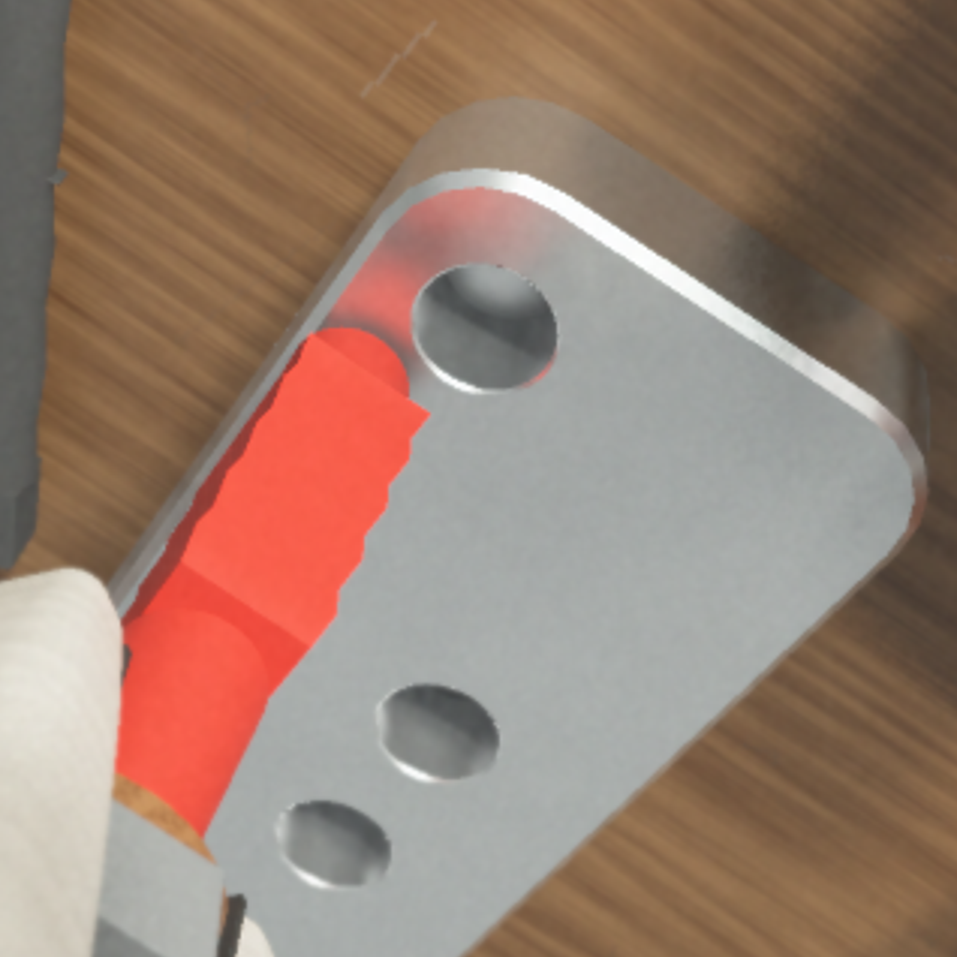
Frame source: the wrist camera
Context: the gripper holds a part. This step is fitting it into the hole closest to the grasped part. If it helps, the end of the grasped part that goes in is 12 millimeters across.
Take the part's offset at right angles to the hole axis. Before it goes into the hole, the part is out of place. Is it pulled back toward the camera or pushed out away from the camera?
Pushed out
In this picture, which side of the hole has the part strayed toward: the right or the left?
It has strayed toward the left.
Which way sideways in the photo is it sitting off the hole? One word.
left
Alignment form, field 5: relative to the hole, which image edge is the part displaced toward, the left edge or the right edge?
Left edge
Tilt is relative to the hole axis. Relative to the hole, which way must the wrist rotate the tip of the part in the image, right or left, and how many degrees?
Left, 2 degrees
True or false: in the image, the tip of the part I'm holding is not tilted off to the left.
True
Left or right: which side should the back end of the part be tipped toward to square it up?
Right
